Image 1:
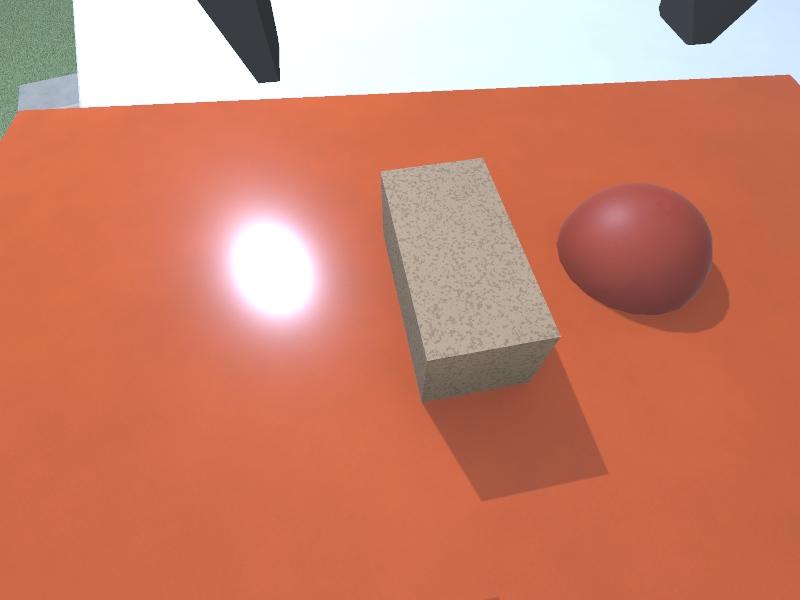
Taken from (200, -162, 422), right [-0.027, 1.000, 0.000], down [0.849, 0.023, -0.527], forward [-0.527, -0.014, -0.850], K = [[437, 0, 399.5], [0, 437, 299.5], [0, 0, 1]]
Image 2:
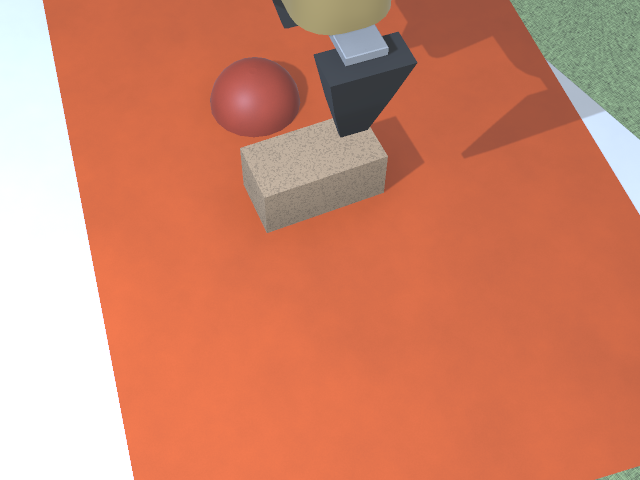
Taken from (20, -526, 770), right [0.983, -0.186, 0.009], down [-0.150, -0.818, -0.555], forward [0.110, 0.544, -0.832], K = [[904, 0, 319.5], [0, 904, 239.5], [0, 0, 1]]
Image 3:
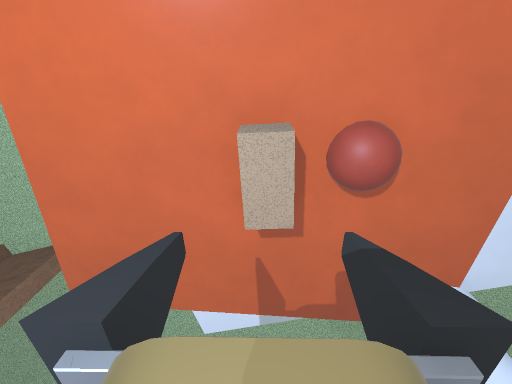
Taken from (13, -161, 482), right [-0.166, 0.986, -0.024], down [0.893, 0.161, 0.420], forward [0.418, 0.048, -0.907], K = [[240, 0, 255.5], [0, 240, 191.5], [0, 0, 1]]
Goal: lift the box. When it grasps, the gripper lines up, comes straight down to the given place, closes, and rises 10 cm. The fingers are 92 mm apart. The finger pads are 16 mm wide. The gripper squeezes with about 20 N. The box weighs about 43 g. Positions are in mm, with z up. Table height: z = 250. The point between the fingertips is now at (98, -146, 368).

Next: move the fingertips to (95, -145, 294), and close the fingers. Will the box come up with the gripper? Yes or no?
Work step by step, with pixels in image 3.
Open fingertips: (210, 187) and (318, 187)
Their height above the table: 44 mm
Way in: clear.
Between the pads: nothing. They close 2 mm short of it.
Answer: No

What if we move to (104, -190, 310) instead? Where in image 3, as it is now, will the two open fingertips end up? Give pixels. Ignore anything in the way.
(150, 197) and (264, 196)

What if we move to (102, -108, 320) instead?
(250, 216) and (369, 217)
